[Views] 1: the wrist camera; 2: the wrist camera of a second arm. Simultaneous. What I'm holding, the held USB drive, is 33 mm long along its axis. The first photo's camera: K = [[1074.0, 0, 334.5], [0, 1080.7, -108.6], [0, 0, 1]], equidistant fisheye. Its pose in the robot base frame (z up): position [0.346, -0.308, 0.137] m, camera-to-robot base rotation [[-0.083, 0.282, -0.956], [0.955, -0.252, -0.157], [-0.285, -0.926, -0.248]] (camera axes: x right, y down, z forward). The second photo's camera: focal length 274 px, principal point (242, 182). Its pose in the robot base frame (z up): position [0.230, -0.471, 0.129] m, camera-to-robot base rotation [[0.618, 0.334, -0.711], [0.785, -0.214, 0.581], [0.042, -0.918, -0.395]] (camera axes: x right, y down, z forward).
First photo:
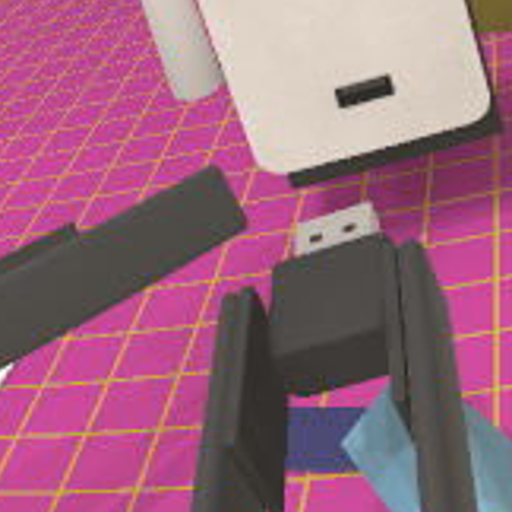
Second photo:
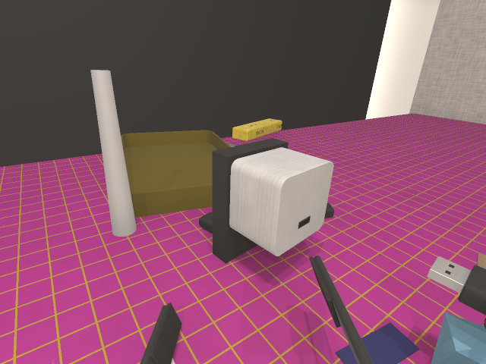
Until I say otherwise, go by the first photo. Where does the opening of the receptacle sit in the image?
(364, 91)
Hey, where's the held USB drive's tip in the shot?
(338, 223)
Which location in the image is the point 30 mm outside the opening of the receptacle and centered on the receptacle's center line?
(370, 160)
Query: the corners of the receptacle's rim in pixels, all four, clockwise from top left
(333, 89), (389, 74), (395, 93), (340, 108)
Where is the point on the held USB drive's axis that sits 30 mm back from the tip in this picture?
(338, 351)
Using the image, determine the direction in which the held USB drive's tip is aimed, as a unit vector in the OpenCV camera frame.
[0.00, -0.28, 0.96]
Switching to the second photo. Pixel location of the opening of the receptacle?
(304, 222)
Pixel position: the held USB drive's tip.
(432, 266)
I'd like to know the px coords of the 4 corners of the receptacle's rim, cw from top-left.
(298, 222), (310, 215), (309, 222), (298, 229)
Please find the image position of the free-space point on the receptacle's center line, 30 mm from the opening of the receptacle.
(350, 244)
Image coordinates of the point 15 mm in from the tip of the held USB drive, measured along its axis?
(475, 286)
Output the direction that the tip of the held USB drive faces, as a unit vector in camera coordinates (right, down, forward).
[-0.68, -0.34, 0.65]
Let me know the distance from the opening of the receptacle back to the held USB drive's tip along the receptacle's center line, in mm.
67 mm
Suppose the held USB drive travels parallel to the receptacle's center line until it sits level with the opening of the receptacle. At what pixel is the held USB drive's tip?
(303, 208)
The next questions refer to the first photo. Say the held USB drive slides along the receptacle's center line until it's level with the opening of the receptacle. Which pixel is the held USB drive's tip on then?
(333, 50)
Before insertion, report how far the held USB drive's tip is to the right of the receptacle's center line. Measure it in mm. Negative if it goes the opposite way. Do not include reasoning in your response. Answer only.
-6
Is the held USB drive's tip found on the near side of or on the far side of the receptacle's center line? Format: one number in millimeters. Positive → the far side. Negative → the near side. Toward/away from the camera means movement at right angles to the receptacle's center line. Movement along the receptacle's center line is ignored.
-10
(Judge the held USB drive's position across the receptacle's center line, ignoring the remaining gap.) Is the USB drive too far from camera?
No
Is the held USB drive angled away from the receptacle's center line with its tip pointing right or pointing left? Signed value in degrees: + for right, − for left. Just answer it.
+1
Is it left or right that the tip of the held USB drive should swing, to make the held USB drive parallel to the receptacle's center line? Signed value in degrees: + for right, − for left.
-1
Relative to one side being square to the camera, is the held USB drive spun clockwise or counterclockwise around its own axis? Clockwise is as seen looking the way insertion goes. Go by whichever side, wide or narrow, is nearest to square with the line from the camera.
counterclockwise
